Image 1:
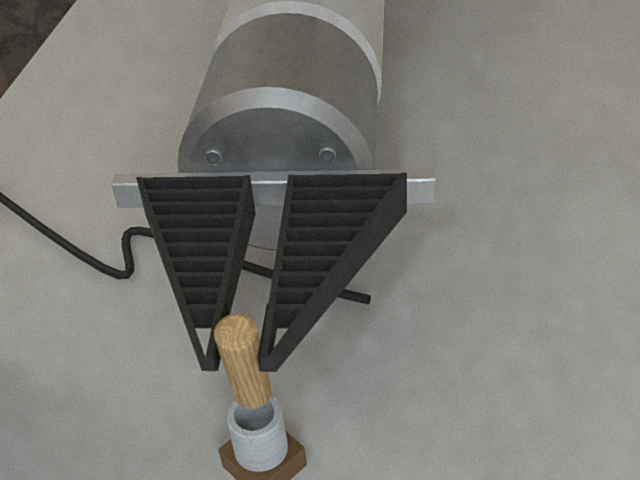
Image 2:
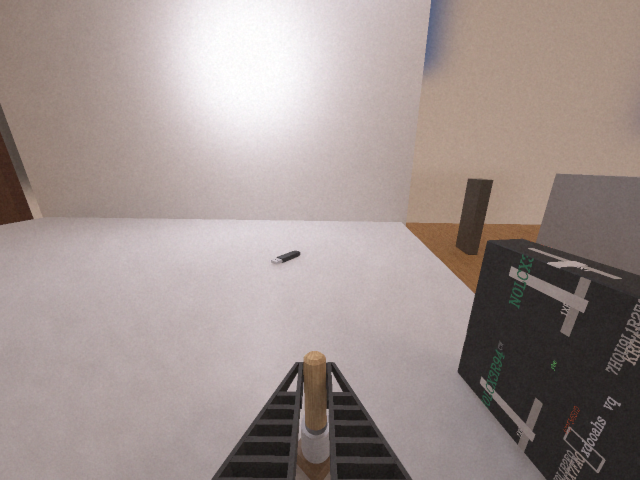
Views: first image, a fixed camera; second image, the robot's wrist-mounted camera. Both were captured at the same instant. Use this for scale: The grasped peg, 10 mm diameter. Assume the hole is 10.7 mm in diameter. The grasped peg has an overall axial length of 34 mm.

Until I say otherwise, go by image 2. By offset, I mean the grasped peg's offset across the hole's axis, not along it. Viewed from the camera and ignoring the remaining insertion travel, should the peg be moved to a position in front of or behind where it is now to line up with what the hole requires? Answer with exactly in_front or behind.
behind

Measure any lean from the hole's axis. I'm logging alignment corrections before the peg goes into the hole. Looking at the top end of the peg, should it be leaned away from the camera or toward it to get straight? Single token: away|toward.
toward

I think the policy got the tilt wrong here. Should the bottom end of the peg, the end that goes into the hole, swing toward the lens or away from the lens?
away

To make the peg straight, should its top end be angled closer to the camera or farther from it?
It should be angled closer to the camera.
